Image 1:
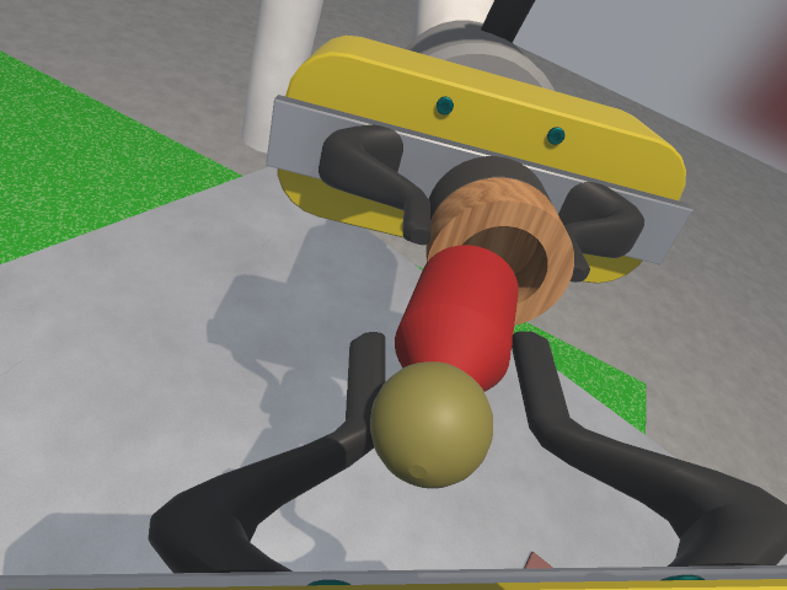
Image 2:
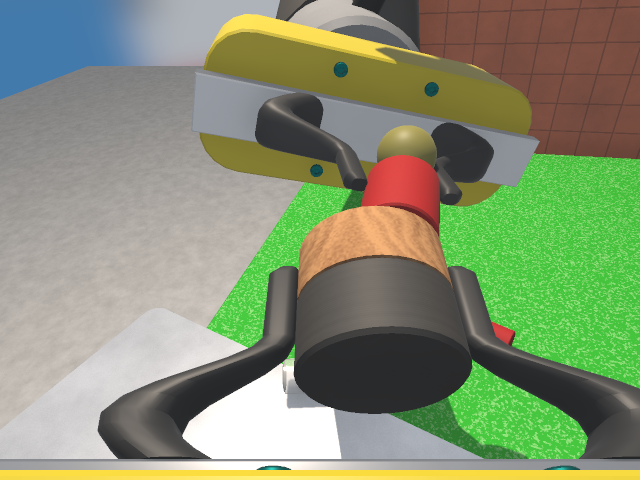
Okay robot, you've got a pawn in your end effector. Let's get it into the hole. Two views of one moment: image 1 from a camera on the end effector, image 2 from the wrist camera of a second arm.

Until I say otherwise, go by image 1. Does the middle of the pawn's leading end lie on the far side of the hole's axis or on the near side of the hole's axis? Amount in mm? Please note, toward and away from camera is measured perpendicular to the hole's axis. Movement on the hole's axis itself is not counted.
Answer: near side, 2.1 mm
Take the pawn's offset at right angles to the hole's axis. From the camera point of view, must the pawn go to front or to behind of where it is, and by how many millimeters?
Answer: To behind, 2.1 mm
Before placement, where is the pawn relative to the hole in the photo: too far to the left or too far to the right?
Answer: It's too far to the left.
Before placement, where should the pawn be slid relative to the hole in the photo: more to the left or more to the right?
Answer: It should be slid more to the right.
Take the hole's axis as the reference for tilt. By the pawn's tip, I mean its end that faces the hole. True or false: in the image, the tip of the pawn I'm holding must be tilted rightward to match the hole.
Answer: False
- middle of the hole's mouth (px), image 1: (499, 269)
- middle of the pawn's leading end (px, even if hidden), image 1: (468, 287)
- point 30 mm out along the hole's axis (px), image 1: (520, 352)
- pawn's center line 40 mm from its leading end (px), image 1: (431, 423)
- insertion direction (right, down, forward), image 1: [0.04, -0.53, 0.84]
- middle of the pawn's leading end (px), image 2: (396, 237)
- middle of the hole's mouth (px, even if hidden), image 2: (369, 258)
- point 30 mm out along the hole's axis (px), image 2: (361, 179)
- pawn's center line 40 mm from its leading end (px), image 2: (406, 155)
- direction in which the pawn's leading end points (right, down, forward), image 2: [-0.21, 0.65, -0.73]
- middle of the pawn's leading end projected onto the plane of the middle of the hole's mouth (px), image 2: (400, 263)
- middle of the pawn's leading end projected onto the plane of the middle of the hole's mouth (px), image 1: (465, 267)
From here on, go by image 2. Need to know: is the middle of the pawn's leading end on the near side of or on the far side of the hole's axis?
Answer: far side
